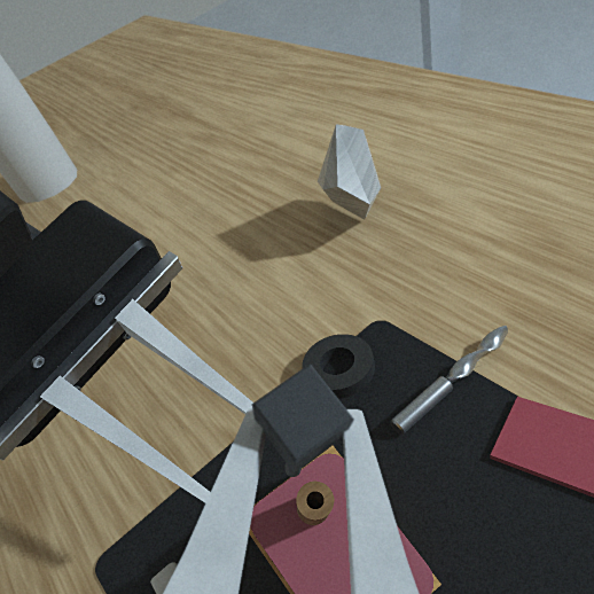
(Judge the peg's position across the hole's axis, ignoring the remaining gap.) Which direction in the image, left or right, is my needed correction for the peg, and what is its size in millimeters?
Right, 7.9 mm
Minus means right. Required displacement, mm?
-7.9 mm
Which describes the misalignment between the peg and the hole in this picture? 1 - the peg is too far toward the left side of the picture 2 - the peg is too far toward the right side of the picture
1
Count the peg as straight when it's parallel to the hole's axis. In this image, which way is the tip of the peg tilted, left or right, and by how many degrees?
Left, 2 degrees
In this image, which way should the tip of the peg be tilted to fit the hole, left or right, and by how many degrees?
Right, 2 degrees
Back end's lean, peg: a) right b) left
a
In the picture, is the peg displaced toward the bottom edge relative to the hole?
No
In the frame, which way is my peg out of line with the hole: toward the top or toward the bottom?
top
